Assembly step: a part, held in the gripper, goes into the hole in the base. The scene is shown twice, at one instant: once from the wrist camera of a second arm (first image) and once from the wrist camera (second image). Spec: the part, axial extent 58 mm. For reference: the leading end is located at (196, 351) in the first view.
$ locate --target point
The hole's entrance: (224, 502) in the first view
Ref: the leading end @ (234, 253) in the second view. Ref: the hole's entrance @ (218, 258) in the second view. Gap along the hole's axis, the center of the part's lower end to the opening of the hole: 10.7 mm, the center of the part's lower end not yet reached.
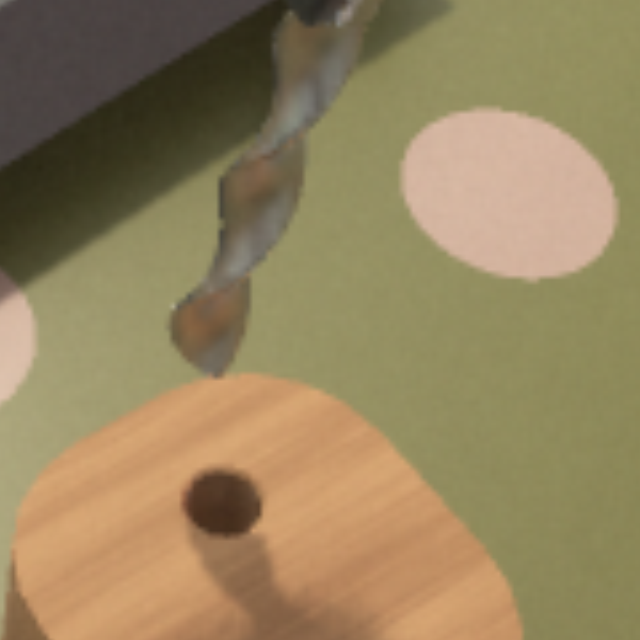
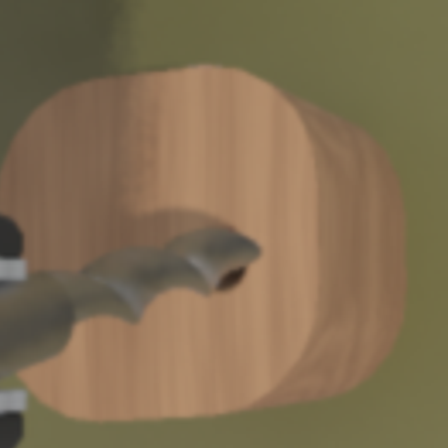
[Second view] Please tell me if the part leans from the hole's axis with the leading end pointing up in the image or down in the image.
Up
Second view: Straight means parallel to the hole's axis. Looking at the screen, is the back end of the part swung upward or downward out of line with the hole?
downward
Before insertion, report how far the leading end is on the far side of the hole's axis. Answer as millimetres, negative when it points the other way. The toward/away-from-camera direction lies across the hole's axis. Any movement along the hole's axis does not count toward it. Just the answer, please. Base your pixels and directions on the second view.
-5.9
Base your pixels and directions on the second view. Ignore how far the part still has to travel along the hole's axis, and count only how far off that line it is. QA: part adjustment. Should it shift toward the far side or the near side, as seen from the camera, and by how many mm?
Far side, 5.9 mm
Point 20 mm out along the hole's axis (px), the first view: (266, 331)
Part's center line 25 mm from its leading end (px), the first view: (299, 86)
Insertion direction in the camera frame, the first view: [-0.04, 0.42, 0.91]
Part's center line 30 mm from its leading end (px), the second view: (58, 309)
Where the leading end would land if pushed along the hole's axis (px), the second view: (279, 259)
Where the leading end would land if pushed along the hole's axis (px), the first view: (178, 440)
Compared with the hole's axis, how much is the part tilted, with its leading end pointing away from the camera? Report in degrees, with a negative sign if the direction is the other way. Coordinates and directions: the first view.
-6
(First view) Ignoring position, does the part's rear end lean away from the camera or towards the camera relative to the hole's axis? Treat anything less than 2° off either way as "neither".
Away
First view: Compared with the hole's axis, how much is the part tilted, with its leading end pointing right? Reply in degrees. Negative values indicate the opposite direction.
-7
